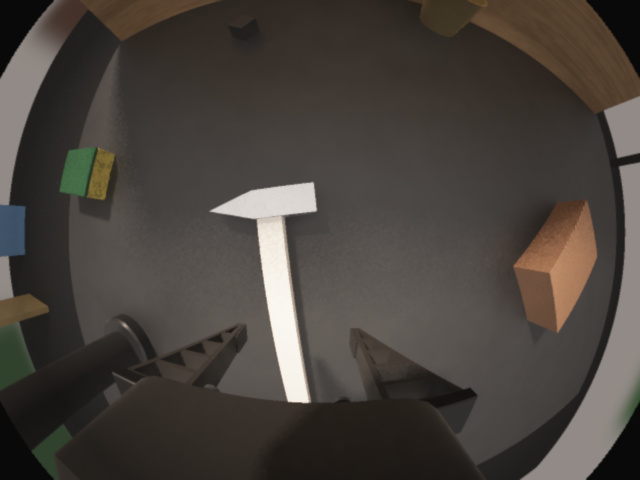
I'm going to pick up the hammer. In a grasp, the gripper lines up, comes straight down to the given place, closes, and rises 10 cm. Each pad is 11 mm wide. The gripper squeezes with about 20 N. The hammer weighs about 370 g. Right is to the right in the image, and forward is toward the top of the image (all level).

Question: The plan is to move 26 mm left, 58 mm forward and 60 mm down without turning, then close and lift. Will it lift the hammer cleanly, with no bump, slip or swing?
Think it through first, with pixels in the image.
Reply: Open fingertips: (236, 233) and (307, 234)
Their height above the table: 24 mm
Way in: clear.
Between the pads: nothing. They close 6 mm short of it.
Answer: No
